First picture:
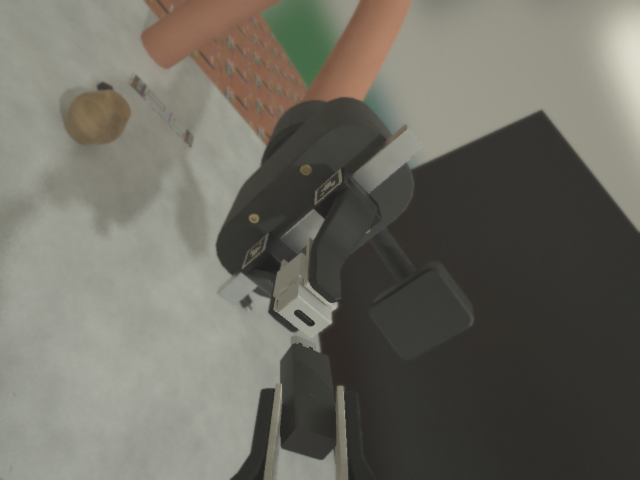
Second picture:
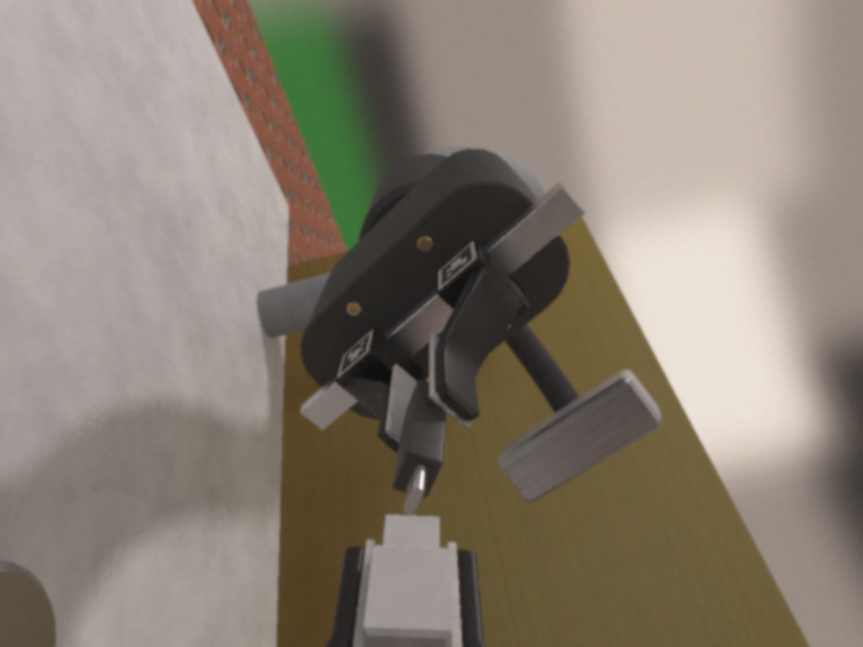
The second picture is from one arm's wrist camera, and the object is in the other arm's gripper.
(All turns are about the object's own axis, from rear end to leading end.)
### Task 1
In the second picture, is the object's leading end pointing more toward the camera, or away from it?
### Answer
Toward

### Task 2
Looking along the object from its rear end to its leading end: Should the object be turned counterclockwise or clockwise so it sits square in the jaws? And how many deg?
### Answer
Counterclockwise, 29°

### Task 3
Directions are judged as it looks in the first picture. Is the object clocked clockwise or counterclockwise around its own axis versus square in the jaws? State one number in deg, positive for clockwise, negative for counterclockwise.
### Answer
29

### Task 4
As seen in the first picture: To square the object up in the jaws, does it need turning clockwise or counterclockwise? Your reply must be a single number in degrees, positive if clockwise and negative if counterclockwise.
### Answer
-29

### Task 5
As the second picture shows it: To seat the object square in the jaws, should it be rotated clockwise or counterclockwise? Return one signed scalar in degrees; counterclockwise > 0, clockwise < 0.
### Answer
-29
